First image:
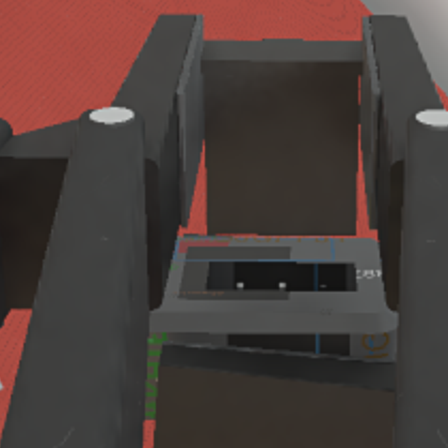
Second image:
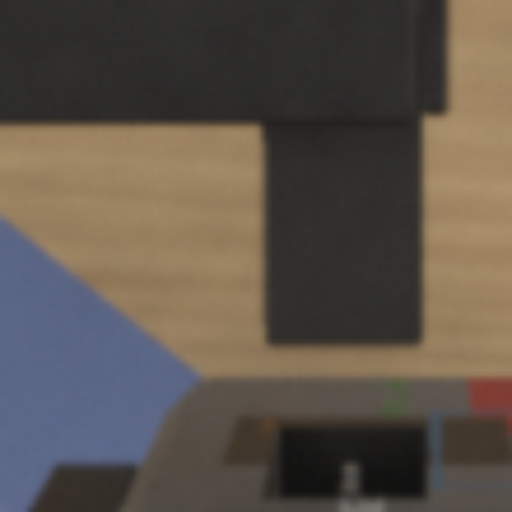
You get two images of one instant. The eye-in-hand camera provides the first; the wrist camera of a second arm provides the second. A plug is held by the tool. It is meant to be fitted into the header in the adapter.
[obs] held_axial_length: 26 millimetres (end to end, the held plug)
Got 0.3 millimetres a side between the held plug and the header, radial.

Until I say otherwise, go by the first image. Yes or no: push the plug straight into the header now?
Yes. It's lined up and straight, so guide it straight in.

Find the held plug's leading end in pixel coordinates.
[282, 223]

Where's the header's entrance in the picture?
[281, 276]

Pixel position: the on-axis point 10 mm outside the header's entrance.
[282, 212]

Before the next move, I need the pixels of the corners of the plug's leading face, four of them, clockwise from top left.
[210, 210], [354, 211], [356, 236], [206, 235]

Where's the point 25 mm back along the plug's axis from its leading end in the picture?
[282, 56]

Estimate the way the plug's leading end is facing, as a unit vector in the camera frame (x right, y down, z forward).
[-0.01, 0.94, 0.34]

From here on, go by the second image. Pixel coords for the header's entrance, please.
[348, 461]

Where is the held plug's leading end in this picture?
[348, 317]

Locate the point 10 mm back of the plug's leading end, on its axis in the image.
[346, 141]

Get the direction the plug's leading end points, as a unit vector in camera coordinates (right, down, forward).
[0.00, 0.97, 0.24]

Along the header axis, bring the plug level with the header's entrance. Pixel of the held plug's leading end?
[348, 461]

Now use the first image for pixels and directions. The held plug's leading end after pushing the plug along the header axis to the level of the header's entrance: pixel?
[281, 276]
